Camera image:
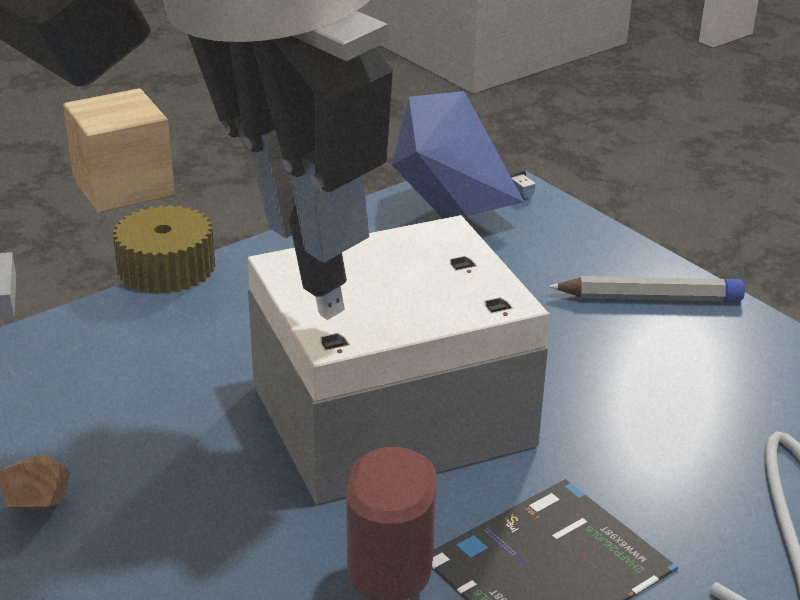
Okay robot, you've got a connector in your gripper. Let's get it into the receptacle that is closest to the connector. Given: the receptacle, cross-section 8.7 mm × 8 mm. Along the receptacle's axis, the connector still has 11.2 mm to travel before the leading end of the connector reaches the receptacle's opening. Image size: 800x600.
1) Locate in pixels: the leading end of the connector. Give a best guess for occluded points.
(330, 311)
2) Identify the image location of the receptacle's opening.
(333, 341)
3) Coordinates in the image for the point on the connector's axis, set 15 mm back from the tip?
(323, 277)
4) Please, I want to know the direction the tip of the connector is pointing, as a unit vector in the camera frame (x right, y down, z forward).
[0.12, 0.79, 0.60]
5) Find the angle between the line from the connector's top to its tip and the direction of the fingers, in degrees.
0 degrees
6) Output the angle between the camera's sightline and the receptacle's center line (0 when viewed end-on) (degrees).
55 degrees
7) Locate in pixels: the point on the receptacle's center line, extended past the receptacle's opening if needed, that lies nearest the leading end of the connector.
(332, 315)
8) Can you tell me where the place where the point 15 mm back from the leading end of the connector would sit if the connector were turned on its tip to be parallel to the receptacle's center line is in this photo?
(329, 276)
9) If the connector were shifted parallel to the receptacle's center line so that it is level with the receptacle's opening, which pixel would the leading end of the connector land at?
(330, 337)
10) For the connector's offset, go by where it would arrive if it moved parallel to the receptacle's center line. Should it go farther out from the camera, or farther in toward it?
Farther in toward the camera, 3 mm.
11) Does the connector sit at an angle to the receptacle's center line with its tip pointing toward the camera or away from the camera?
Away
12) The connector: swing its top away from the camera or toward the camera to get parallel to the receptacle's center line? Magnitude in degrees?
Away, 3 degrees
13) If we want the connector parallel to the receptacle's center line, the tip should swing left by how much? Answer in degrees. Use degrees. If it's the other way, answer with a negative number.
8
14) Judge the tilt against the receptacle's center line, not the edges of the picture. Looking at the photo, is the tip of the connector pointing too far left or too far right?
It's pointing too far right.
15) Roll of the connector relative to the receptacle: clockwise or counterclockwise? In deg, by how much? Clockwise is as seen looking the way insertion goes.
Counterclockwise, 17 degrees
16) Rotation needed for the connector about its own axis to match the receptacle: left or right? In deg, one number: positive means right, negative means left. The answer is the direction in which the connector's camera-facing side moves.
-17
